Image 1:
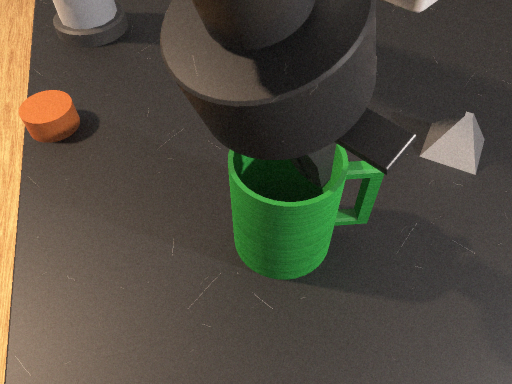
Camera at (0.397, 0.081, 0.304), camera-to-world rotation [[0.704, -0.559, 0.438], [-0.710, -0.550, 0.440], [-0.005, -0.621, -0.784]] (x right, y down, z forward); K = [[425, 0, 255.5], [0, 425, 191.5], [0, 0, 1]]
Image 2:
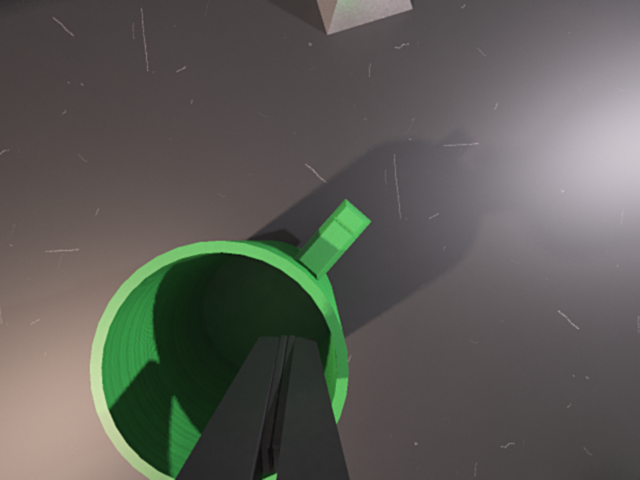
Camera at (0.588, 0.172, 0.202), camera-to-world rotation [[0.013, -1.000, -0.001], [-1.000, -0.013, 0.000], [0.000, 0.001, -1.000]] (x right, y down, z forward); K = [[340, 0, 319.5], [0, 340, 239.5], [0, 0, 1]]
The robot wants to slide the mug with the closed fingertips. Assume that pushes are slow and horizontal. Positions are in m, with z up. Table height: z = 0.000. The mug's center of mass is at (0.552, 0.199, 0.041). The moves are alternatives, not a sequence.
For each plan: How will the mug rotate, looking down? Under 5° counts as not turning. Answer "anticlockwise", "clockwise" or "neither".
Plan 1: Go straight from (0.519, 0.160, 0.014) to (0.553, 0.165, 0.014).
anticlockwise
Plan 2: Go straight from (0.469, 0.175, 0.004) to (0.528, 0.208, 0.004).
clockwise
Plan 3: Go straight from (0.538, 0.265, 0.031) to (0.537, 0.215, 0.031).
anticlockwise
